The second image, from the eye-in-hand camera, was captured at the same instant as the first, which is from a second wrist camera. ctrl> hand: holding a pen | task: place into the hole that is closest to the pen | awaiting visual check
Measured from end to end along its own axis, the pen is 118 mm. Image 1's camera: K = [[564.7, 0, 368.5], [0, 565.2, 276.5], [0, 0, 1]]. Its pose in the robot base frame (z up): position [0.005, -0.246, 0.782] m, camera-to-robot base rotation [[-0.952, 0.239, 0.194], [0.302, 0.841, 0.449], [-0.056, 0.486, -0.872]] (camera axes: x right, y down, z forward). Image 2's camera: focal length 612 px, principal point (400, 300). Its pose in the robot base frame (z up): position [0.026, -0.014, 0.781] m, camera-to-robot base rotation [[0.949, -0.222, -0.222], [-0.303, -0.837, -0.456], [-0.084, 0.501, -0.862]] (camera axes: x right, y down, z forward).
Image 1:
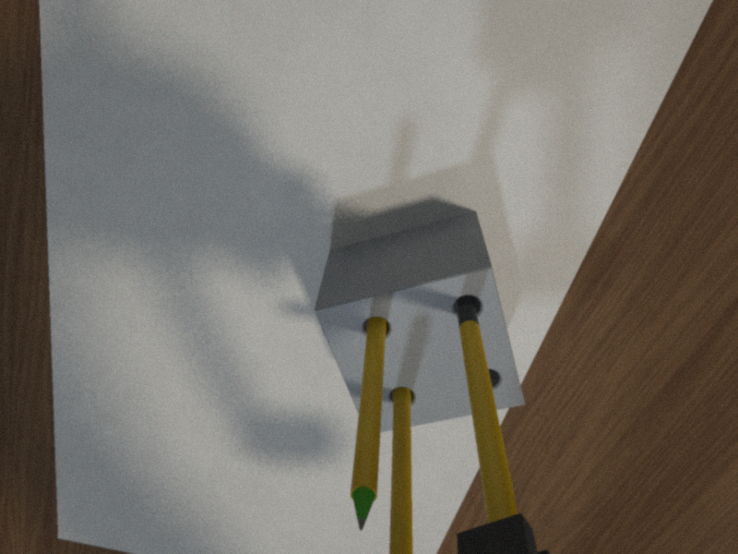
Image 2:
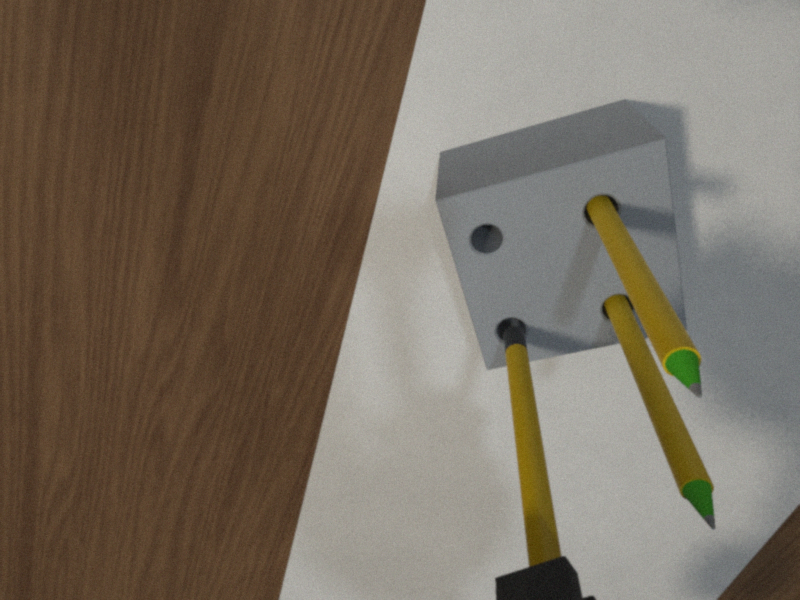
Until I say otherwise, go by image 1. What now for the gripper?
It's lined up and straight, so guide it straight in.
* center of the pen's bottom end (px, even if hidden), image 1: (466, 311)
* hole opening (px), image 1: (467, 307)
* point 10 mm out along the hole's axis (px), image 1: (470, 322)
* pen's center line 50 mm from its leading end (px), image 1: (482, 402)
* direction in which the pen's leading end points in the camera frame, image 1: [0.06, -0.49, 0.87]
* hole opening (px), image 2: (511, 331)
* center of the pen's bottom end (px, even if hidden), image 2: (513, 333)
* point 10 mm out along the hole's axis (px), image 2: (513, 347)
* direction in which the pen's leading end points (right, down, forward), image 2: [0.08, -0.50, 0.86]
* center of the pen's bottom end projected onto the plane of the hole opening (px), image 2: (513, 330)
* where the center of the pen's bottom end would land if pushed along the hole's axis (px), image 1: (465, 308)
